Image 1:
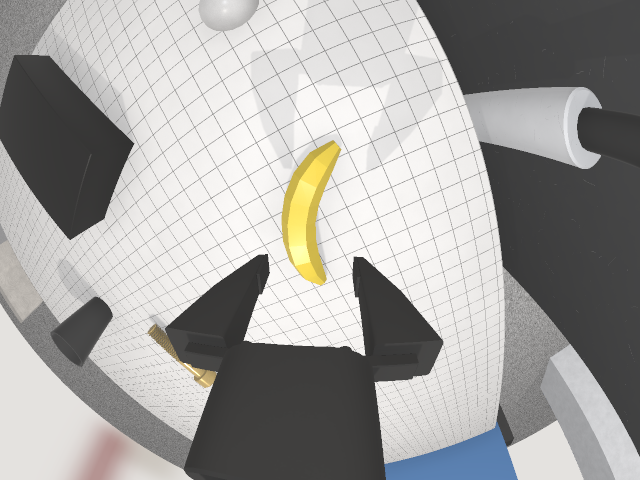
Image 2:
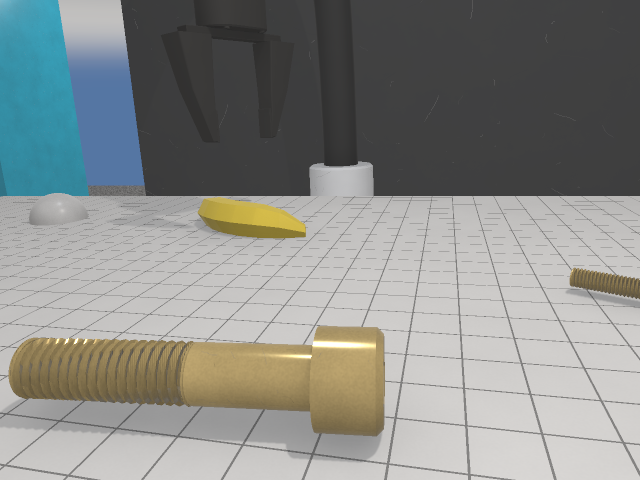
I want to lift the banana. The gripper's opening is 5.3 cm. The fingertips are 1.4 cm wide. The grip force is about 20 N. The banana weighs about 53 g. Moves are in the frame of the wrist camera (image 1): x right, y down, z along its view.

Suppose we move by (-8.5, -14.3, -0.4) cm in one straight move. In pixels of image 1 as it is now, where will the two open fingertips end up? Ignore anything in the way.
(173, 80) and (232, 69)

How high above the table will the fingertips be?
2.0 cm

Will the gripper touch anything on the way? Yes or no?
No
